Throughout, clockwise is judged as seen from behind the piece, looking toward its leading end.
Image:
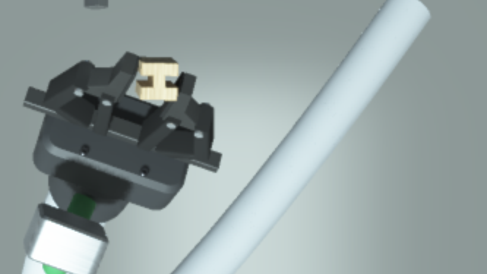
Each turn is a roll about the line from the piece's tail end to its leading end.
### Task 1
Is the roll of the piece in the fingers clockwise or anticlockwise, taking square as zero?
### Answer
clockwise
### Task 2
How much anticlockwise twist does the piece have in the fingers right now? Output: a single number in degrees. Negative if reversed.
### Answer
-18
